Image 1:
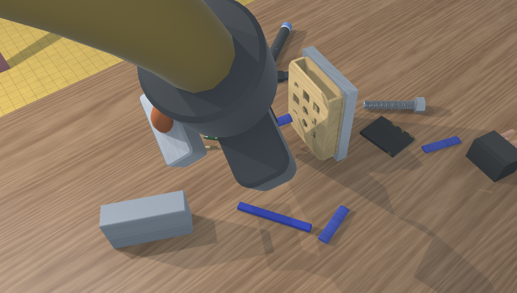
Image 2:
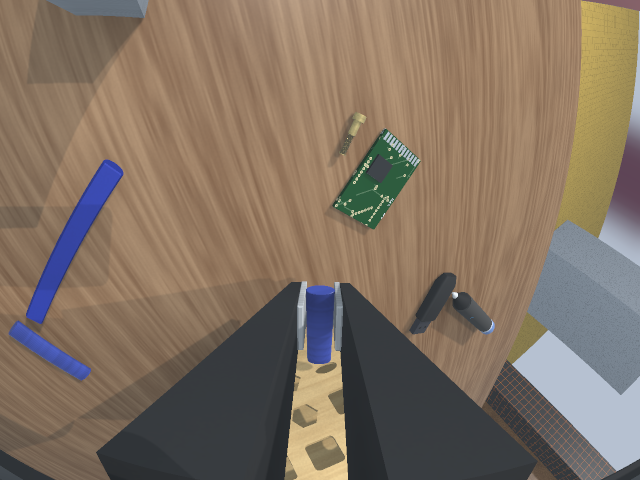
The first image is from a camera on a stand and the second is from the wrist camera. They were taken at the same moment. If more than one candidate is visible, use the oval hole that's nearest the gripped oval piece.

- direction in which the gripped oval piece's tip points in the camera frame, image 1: [0.90, -0.35, 0.27]
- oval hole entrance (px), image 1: x=295, y=112
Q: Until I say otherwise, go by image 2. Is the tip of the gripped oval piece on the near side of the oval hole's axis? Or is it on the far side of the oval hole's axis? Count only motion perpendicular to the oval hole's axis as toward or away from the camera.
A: near side
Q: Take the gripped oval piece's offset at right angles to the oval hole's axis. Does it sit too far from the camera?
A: No.
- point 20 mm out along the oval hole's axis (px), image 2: x=326, y=338
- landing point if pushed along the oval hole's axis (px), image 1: x=297, y=114
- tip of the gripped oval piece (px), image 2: x=319, y=359
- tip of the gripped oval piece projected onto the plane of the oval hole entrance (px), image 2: x=319, y=370
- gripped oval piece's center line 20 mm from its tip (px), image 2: x=319, y=329
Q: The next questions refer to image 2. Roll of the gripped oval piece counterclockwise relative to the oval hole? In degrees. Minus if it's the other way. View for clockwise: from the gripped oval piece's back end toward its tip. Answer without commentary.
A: -26.3
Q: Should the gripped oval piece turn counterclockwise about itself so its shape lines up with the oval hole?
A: yes
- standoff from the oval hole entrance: 7.6 mm
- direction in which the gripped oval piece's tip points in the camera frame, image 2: [-0.01, 0.83, 0.55]
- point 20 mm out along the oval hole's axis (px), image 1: x=278, y=119
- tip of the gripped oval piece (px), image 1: x=290, y=117
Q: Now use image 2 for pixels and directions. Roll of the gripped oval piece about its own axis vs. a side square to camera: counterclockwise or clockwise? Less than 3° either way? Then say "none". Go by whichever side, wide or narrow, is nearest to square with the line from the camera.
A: none
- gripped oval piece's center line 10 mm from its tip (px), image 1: x=282, y=120
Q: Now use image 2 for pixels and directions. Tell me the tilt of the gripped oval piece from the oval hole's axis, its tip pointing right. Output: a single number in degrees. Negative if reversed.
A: -0.7
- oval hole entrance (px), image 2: x=326, y=367
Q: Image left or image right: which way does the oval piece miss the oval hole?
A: Image left
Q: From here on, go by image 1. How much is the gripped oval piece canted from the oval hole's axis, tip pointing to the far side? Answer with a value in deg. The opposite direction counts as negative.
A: +0.6
